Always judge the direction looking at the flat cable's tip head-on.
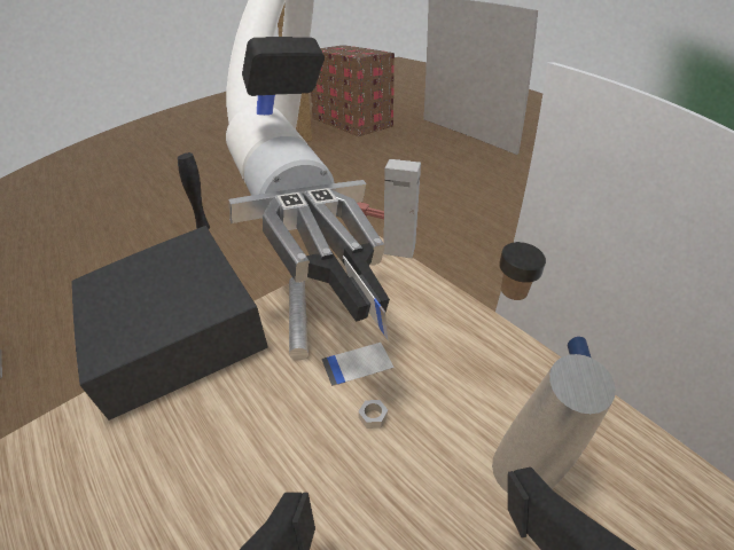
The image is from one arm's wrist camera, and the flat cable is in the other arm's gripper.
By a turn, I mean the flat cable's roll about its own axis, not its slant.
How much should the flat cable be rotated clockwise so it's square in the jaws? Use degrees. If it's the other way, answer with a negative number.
17
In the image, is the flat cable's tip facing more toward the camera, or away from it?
Toward
